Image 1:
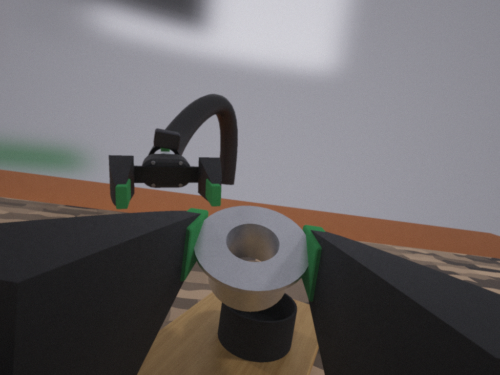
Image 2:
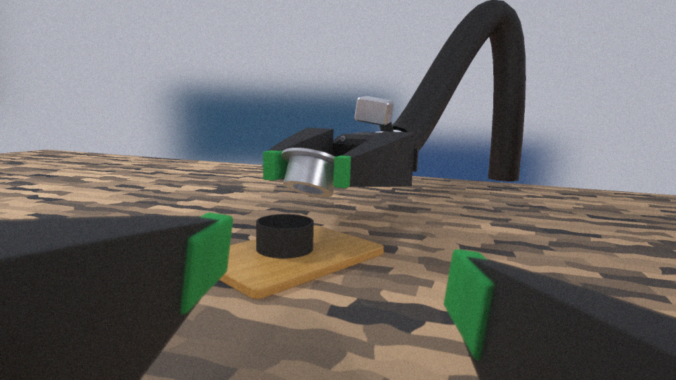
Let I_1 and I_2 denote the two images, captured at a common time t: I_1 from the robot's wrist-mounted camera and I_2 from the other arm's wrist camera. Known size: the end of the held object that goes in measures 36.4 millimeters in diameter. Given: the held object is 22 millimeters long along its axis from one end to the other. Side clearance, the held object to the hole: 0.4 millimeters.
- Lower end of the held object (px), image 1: [247, 275]
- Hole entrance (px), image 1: [259, 300]
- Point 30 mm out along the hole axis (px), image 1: [268, 246]
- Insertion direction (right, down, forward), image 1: [-0.14, 0.98, 0.11]
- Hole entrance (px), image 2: [285, 221]
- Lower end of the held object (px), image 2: [308, 189]
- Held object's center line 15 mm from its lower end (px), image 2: [312, 169]
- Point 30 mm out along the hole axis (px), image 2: [285, 178]
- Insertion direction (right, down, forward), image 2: [-0.03, 0.98, 0.18]
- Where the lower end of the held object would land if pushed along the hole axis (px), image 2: [307, 216]
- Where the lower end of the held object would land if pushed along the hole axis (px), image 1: [241, 317]

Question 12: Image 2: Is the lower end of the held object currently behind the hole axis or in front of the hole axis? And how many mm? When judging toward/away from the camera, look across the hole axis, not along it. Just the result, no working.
12 mm behind

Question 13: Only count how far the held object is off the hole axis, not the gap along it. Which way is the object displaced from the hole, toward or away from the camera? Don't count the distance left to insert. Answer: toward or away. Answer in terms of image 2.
away

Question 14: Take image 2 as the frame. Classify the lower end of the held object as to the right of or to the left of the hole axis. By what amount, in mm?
16 mm right

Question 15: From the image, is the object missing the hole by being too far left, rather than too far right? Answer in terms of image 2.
No

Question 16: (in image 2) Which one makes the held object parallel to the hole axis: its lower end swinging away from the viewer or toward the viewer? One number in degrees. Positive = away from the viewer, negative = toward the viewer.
24.0

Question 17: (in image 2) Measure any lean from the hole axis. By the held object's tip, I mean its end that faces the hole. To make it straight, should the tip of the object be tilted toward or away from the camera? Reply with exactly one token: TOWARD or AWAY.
AWAY
